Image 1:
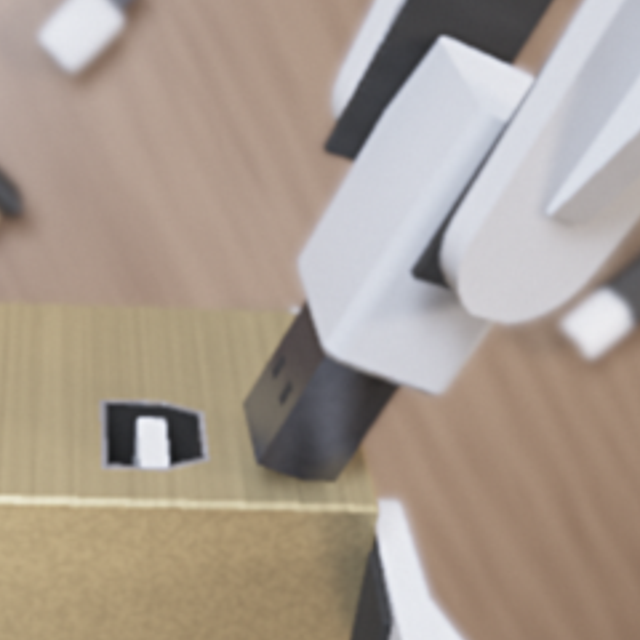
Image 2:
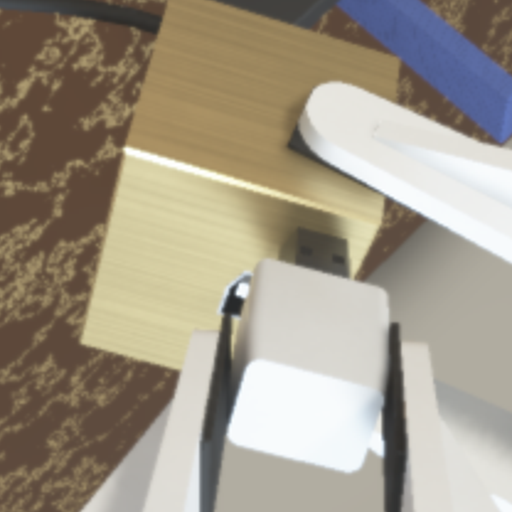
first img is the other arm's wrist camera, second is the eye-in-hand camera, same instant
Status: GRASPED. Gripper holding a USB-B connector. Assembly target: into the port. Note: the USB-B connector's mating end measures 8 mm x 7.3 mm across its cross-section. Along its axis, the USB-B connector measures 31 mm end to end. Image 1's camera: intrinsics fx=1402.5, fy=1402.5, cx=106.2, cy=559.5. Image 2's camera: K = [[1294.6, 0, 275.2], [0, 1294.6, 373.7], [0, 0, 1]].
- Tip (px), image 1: (287, 449)
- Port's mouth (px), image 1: (153, 434)
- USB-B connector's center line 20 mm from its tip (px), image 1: (423, 240)
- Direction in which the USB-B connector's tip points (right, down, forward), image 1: [-0.41, 0.70, 0.59]
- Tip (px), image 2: (314, 261)
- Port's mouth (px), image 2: (263, 301)
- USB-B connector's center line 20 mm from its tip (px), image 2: (309, 352)
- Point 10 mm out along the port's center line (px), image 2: (251, 368)
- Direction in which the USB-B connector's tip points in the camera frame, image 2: [0.05, -0.52, 0.85]
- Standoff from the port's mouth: 1.4 mm
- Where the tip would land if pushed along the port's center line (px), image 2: (315, 251)
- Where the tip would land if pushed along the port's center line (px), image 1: (285, 463)
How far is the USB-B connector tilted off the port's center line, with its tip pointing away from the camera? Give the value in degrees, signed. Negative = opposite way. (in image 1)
-4.9
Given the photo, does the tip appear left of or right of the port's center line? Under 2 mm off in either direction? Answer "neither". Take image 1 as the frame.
Right
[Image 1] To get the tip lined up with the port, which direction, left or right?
Left
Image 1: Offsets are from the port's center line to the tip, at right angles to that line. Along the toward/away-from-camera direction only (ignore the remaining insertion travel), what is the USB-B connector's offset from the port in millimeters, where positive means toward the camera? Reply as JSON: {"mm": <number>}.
{"mm": 1.6}
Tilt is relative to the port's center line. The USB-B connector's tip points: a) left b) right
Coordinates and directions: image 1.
a
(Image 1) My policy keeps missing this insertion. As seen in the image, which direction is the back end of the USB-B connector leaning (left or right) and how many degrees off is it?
Right, 20.8 degrees
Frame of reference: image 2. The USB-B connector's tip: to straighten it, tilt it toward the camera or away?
Toward, by 21.3°.
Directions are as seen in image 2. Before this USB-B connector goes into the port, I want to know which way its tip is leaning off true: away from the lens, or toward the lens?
Away from the lens
